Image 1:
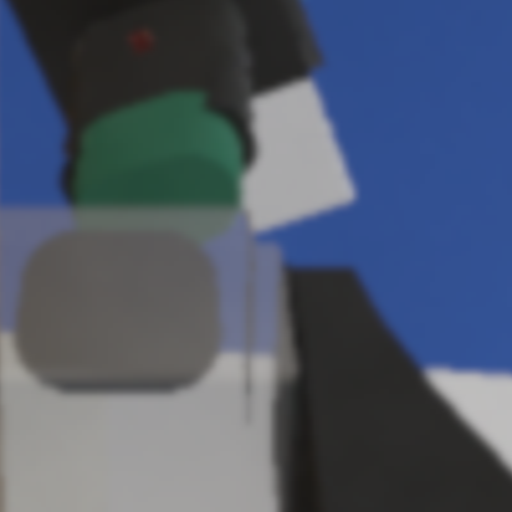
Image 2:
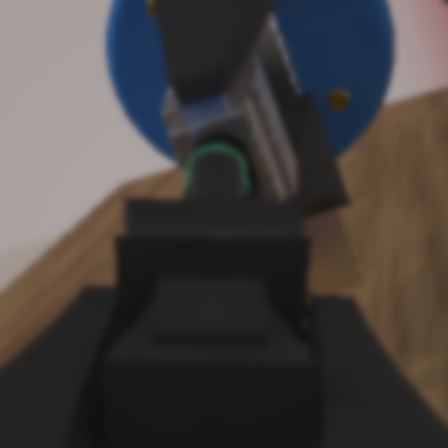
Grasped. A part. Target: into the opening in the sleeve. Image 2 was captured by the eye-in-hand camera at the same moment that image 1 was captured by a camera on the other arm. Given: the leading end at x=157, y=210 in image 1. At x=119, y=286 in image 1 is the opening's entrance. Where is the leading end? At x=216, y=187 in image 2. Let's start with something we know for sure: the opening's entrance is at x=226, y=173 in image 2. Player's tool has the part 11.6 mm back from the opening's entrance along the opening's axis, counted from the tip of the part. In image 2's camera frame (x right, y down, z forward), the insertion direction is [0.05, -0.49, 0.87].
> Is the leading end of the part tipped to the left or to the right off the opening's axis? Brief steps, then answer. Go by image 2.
Leading end at x=216, y=187
50 mm back along its center line: x=210, y=376
If it were straight, that would be at x=183, y=384
The difference has a component of 25.4 px to the right
At about 9.96 px/mm, that's 25.4 / 9.96 = 2.6 mm
Its back end leans asin(2.6 / 50) = 3° that way, so its leading end points to the left
Answer: left

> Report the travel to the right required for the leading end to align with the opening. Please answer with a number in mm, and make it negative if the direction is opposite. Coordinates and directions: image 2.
1.2

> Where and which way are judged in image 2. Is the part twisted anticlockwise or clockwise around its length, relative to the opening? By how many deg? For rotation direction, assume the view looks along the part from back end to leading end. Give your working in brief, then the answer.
Across its leading end, its midline runs from x=187, y=187 to x=244, y=188
Matched to the opening, that would run from x=189, y=196 to x=243, y=178
So it's rolled about 21° clockwise
Answer: 21° clockwise

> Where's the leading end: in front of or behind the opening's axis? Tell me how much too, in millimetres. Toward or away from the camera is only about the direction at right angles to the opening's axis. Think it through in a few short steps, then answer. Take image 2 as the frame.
Image 2: leading end at x=216, y=187, opening at x=226, y=173
Image 1: leading end at x=157, y=210, opening at x=119, y=286
Let g be the gap along the axis, d the offset away from image 2's camera, and s the offset to the right in image 2
s ≈ -1.2 mm
In image 2 it looks 2.2 mm out along the axis: 0.39 g + 0.92 d + 0.01 s = 2.2
In image 1 it looks 6.0 mm out along the axis: 0.5 g - 0.45 d + 0.74 s = 6.0
Solving: g = 11.5 mm, d = -2.5 mm
Answer: 2.5 mm in front

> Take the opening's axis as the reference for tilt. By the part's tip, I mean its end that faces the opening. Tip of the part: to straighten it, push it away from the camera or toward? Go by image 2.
Toward

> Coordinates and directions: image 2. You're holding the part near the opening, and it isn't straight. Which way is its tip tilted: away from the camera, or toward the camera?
away
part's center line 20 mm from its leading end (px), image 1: x=158, y=95
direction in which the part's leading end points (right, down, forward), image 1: [0.01, 0.54, -0.84]
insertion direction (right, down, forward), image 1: [0.01, 0.49, -0.87]
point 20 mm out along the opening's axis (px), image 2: x=218, y=229
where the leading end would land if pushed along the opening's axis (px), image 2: x=221, y=158
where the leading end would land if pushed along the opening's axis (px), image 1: x=157, y=284
